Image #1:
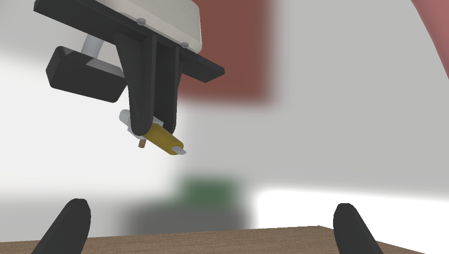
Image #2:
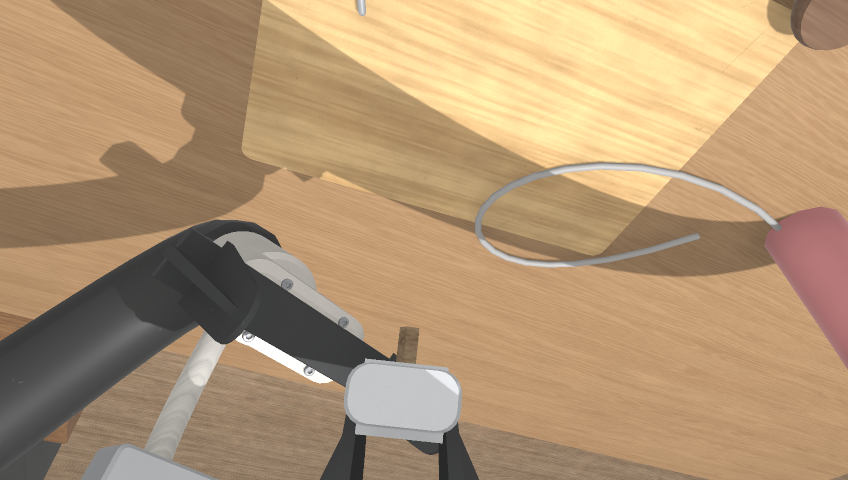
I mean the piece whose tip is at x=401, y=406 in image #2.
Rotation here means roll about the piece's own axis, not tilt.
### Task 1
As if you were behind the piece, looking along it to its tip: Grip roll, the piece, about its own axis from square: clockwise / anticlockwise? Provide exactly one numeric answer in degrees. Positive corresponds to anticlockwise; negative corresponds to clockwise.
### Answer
-4.9
